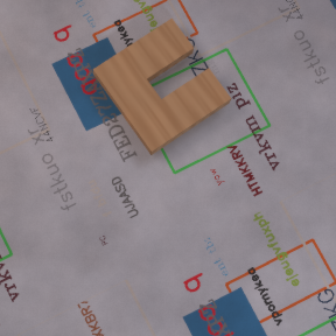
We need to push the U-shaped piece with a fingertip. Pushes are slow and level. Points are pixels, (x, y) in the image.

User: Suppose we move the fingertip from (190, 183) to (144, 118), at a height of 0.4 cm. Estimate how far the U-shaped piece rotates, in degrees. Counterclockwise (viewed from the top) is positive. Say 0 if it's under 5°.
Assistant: -19
